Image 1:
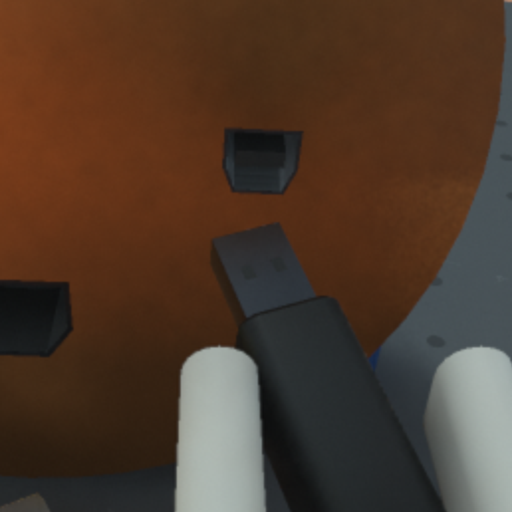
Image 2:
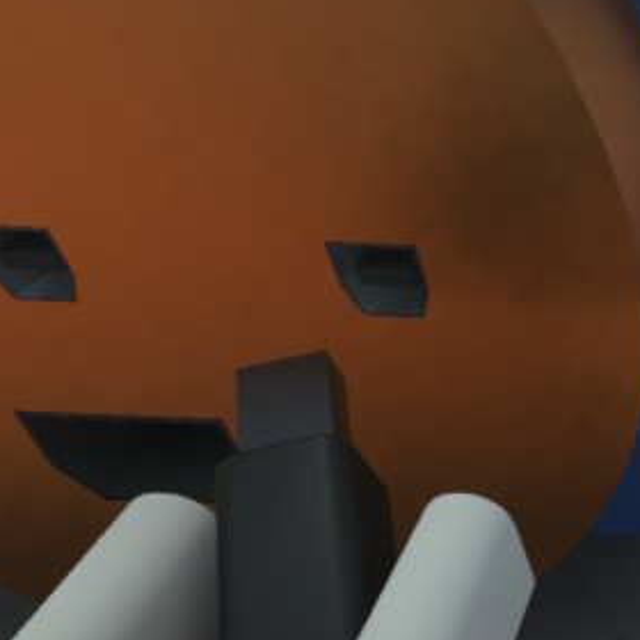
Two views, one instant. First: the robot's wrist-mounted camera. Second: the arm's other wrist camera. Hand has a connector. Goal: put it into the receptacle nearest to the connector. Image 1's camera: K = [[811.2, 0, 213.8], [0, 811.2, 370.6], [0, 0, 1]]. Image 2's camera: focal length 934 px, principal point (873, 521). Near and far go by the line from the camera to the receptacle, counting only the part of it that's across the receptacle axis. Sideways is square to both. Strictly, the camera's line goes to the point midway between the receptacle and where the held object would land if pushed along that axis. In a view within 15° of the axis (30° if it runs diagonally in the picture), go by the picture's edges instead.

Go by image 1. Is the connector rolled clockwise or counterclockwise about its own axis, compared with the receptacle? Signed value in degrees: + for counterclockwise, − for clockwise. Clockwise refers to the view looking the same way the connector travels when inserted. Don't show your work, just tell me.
3.0
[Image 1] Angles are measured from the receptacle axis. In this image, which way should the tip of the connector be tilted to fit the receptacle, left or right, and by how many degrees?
Right, 18.1 degrees
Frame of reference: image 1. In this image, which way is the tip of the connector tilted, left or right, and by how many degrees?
Left, 18.1 degrees
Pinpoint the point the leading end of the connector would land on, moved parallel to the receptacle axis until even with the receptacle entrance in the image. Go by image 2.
(364, 296)
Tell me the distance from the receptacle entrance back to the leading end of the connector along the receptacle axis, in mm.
16.4 mm
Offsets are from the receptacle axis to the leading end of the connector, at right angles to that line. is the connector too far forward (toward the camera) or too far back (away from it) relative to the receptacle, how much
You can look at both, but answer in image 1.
too far back, 1.7 mm
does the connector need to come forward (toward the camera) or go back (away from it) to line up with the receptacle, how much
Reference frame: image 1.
forward, 1.7 mm
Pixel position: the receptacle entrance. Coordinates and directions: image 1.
(260, 162)
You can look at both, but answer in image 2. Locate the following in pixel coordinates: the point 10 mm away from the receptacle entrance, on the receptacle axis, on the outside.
(345, 329)
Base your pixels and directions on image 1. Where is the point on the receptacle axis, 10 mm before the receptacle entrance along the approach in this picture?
(264, 204)
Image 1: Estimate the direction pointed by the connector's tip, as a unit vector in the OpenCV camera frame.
[-0.34, -0.83, 0.45]
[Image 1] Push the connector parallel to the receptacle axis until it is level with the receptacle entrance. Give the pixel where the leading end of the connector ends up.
(239, 176)
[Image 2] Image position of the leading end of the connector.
(299, 380)
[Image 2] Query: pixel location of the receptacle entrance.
(382, 280)
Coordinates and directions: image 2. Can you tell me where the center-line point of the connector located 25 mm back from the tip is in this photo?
(316, 598)
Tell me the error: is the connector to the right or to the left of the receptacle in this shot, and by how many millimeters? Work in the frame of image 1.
To the left, 2.9 millimeters
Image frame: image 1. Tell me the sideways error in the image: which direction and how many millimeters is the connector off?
Left, 2.9 mm
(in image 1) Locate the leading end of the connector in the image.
(242, 249)
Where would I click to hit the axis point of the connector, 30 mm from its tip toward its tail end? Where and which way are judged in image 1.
(350, 482)
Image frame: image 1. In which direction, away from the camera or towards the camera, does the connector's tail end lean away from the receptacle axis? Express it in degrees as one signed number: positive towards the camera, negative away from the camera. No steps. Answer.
-19.7
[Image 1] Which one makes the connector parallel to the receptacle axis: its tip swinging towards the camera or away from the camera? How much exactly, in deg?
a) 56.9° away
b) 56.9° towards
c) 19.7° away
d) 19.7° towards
c
